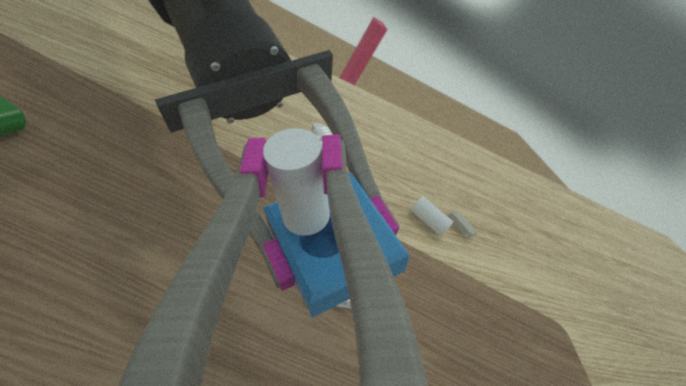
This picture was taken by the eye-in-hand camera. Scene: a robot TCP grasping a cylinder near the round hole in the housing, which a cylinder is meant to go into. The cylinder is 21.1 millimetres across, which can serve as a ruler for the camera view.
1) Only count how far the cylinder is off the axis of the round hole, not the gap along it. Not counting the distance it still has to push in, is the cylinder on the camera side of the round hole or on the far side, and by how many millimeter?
On the far side, 9.6 mm.
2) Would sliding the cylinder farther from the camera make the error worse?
Yes
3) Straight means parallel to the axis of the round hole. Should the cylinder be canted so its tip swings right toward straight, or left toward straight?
Left
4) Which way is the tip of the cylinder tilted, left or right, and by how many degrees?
Right, 2 degrees
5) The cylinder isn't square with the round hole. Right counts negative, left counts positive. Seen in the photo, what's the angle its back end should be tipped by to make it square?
-2°
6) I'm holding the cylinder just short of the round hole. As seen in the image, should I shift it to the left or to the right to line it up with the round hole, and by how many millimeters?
To the right, 6.4 mm
